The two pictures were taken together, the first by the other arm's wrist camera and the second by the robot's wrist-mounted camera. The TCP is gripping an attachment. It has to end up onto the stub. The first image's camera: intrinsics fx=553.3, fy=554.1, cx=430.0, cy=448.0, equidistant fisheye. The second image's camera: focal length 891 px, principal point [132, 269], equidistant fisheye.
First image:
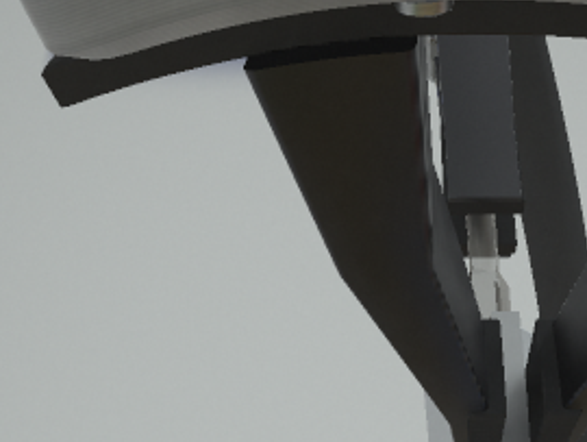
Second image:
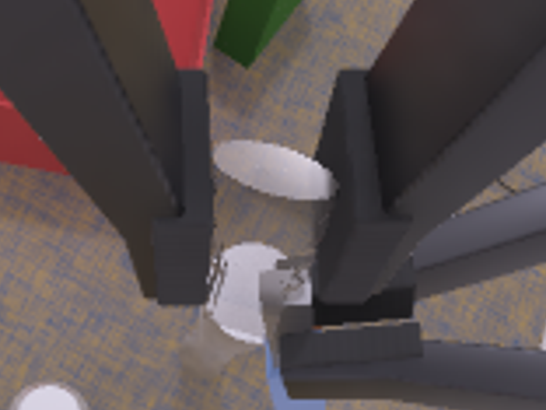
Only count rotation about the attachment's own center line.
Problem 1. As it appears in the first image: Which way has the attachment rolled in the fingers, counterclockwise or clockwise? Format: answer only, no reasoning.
Counterclockwise

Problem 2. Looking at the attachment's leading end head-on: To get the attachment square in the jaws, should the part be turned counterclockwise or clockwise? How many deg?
20 deg clockwise

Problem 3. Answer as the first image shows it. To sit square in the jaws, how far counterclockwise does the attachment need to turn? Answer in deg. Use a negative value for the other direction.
-20

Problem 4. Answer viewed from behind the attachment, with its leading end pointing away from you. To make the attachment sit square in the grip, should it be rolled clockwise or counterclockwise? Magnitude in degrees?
20 deg counterclockwise

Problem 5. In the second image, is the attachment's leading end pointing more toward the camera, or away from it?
Away
